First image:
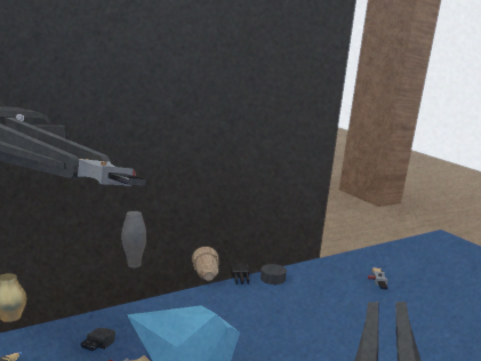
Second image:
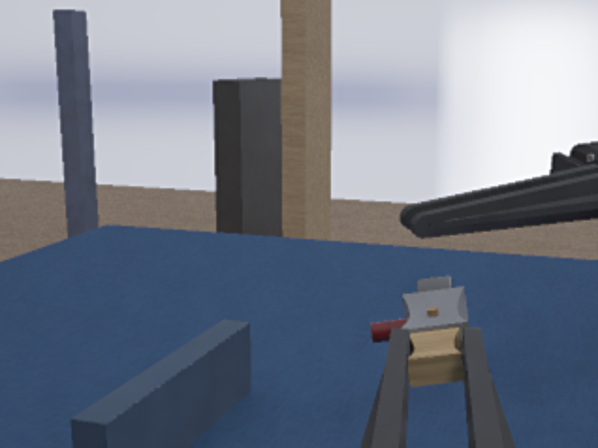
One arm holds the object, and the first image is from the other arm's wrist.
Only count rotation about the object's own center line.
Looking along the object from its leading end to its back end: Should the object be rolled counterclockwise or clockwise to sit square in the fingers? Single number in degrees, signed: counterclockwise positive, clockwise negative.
8
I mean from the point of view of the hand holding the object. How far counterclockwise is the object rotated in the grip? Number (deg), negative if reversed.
8
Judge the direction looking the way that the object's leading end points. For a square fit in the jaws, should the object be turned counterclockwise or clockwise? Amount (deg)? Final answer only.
8° clockwise
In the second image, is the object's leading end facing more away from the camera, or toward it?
Away
